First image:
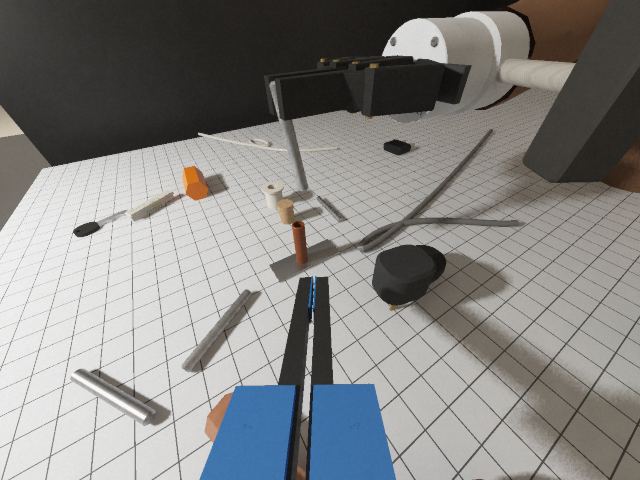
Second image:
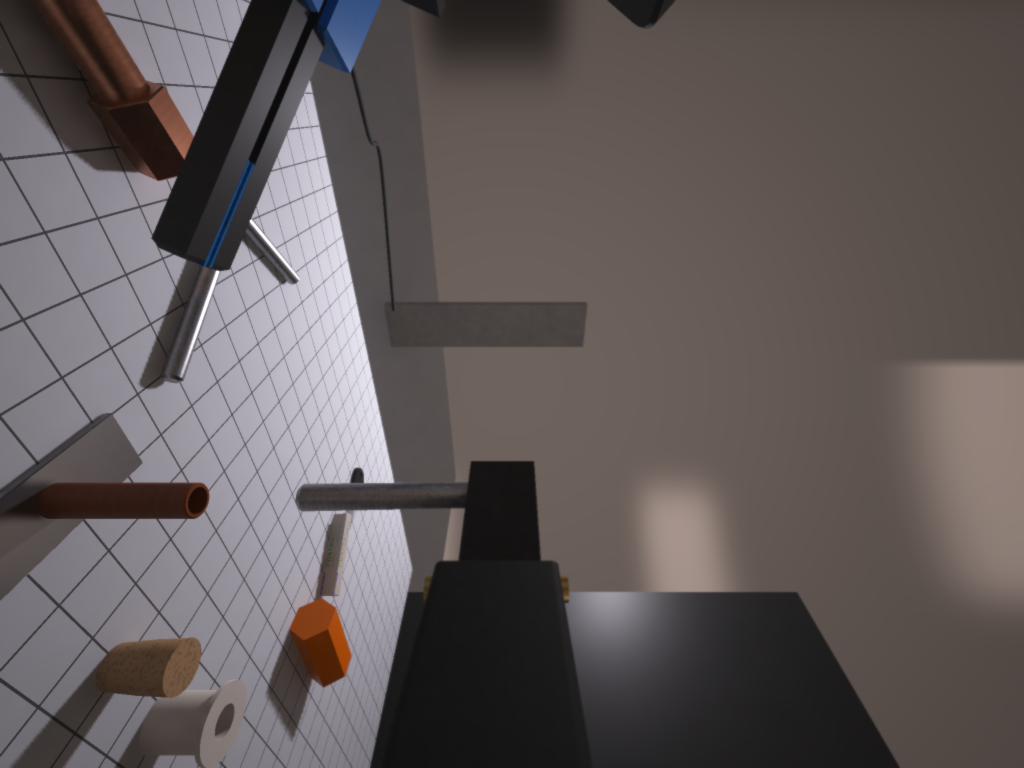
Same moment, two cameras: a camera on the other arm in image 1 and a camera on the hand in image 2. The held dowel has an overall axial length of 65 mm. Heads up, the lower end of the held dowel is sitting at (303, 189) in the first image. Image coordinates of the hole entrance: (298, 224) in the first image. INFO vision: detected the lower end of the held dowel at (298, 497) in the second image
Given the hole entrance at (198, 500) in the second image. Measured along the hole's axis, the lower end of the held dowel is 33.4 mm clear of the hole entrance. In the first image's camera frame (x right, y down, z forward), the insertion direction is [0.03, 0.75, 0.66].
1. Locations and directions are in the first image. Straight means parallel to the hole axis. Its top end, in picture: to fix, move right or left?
right
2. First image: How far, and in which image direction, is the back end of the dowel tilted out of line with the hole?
9° to the left
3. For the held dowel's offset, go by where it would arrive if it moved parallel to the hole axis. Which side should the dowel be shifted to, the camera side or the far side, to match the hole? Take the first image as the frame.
The far side, 4 mm.
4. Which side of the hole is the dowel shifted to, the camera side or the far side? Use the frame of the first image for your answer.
The camera side, 4 mm.
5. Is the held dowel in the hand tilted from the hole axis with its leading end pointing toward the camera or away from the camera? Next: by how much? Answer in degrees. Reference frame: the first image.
Toward, 3 deg
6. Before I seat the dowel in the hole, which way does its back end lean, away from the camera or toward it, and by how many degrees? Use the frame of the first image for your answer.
Away from the camera, by 3 degrees.
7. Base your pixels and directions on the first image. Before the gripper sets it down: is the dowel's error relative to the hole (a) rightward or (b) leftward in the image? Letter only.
a
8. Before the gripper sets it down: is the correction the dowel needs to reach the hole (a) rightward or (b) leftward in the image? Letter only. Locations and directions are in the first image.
b
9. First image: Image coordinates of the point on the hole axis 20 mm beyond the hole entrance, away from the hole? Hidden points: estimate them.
(295, 203)
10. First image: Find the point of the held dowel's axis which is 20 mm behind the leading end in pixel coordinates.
(296, 162)
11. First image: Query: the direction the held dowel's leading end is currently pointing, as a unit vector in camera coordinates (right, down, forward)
[0.19, 0.75, 0.63]
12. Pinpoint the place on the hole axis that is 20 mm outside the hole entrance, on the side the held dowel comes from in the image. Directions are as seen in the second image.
(265, 500)
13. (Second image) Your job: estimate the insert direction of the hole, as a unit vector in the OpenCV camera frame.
[-1.00, 0.00, 0.00]
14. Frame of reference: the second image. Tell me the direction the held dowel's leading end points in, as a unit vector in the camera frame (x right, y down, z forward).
[-0.99, -0.03, -0.16]
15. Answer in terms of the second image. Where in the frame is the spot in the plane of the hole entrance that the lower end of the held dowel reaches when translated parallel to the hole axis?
(178, 497)
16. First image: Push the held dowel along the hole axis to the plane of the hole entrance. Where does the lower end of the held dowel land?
(306, 226)
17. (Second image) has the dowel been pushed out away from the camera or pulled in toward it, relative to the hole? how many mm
pulled in toward the camera, 8 mm
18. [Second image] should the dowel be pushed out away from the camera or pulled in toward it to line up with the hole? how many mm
pushed out away from the camera, 8 mm
